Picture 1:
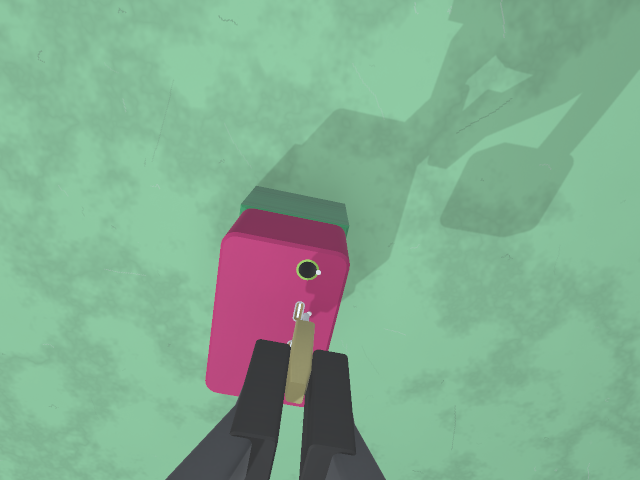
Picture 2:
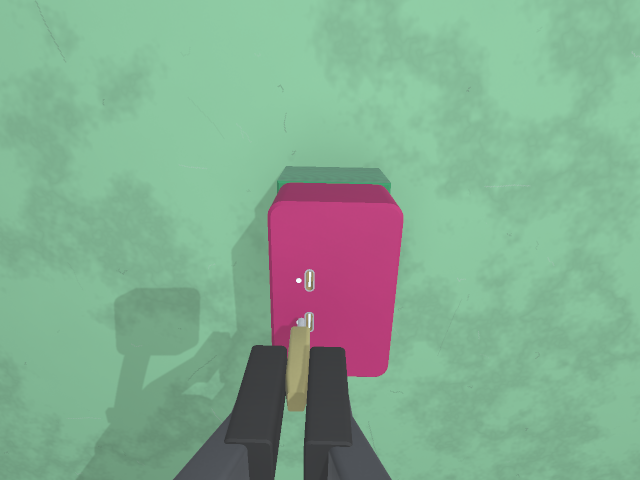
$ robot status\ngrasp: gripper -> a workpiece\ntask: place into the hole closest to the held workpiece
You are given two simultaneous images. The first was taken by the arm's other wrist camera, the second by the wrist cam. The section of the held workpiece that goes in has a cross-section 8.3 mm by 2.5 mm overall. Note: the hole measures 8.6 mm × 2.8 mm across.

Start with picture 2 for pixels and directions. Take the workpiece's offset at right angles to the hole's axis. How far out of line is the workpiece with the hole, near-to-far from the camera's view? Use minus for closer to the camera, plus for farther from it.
-0.8 mm
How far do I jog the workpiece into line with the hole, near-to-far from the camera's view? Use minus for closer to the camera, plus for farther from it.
+0.8 mm
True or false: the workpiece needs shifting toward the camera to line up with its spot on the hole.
False
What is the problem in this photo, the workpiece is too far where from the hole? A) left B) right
A
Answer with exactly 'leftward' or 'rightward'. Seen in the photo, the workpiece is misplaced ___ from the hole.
leftward
